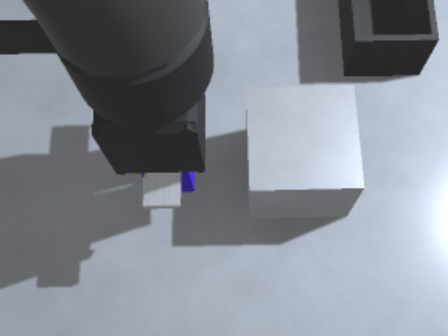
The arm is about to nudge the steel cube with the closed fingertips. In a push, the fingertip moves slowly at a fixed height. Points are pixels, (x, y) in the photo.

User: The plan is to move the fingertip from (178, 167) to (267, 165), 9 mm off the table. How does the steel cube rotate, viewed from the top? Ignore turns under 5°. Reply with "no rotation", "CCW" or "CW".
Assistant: no rotation
